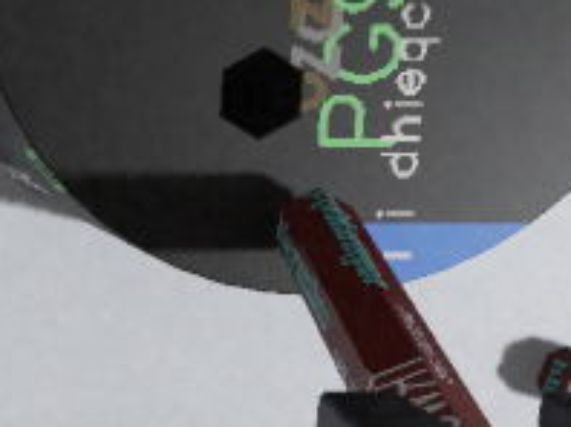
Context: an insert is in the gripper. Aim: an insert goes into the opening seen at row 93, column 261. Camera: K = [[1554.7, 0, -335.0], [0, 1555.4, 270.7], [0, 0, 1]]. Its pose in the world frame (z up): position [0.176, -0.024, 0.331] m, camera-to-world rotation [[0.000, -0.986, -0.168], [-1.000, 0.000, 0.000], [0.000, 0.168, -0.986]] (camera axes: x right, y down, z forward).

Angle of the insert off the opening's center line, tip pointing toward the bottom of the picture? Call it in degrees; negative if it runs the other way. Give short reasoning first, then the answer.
Tip at [313, 224]
30 mm back along its center line: [372, 330]
If it were straight, that would be at [438, 266]
The difference has a component of 79.0 px toward the bottom of the picture
At about 10.15 px/mm, that's 79.0 / 10.15 = 7.8 mm
Its rear end leans asin(7.8 / 30) = 15° that way, so its tip points toward the top of the picture
=> -15

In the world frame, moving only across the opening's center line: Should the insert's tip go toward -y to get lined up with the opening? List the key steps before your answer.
Move toward the bottom of the picture ≈ -13.4 mm, along [-0.97, 0.24, 0.00]
Move away from the viewer ≈ -8.8 mm, along [-0.24, -0.97, 0.00]
y: -13.4 × 0.24 + -8.8 × -0.97 = 5.3 mm
=> no

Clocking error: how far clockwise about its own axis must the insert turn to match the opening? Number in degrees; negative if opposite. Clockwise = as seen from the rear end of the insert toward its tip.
0

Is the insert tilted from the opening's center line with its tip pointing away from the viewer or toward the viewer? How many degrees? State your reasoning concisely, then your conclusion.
Tip at [313, 224]
30 mm back along its center line: [372, 330]
If it were straight, that would be at [438, 266]
The difference has a component of 36.7 px toward the viewer
At about 9.9 px/mm, that's 36.7 / 9.9 = 3.7 mm
Its rear end leans asin(3.7 / 30) = 7° that way, so its tip points away from the viewer
=> 7 deg away

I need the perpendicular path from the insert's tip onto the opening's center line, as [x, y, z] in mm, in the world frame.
[15.1, 5.5, 0.0]

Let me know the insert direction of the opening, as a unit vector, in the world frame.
[0.00, 0.00, -1.00]

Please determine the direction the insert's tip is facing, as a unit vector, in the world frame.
[0.22, -0.18, -0.96]

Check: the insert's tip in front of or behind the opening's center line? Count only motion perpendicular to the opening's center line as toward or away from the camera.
behind

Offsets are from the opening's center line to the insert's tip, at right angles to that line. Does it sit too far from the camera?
Yes.

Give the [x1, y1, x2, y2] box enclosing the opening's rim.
[221, 50, 301, 135]

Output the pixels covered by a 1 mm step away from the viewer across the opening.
8.3

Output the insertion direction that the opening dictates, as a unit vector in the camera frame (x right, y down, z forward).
[0.00, -0.17, 0.99]

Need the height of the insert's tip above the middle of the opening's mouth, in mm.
4.2

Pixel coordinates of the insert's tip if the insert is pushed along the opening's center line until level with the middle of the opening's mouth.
[299, 219]
